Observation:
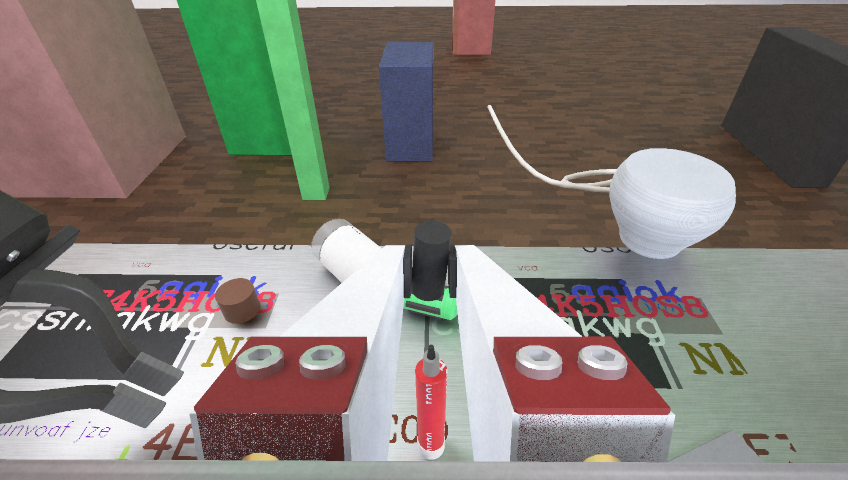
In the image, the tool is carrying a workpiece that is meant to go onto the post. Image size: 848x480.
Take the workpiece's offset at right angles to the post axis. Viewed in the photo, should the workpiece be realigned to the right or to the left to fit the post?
Right
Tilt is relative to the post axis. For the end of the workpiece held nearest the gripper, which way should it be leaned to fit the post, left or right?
left
